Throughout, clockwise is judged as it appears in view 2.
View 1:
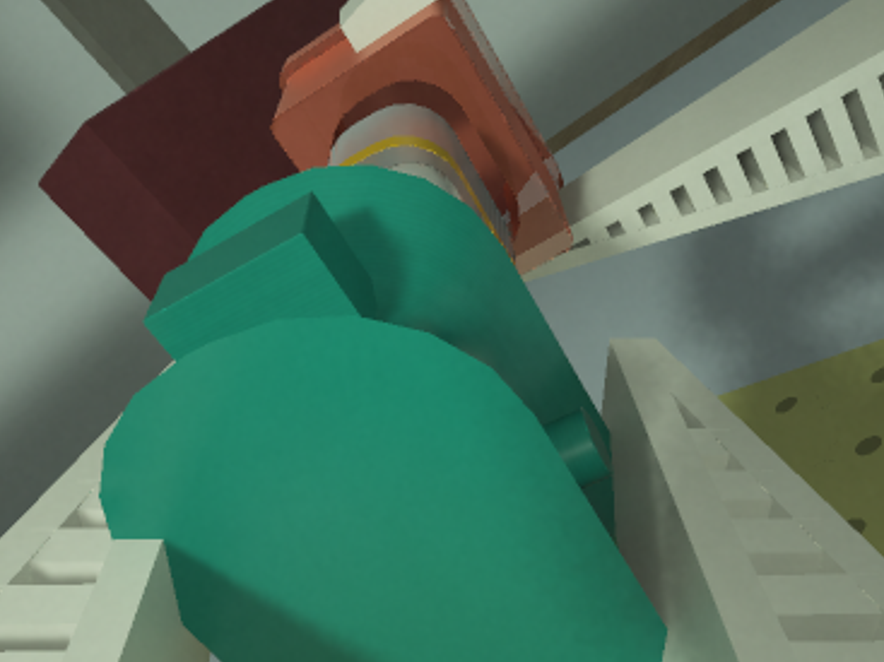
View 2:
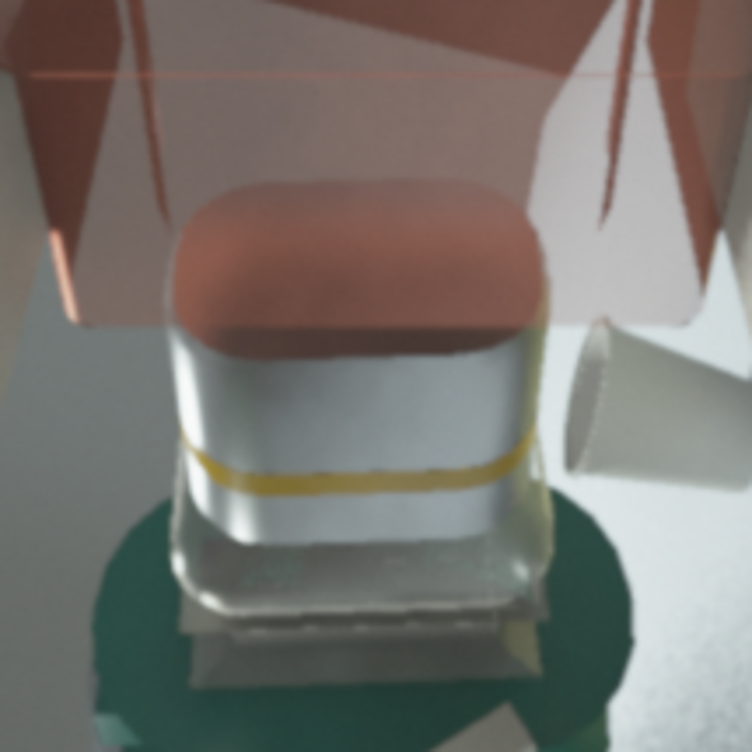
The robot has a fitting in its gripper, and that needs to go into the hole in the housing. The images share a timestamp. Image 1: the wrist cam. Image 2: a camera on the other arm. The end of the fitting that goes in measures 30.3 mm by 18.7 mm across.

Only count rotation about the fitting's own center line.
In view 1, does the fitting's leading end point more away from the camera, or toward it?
away

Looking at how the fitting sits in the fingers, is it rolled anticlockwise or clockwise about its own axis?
clockwise
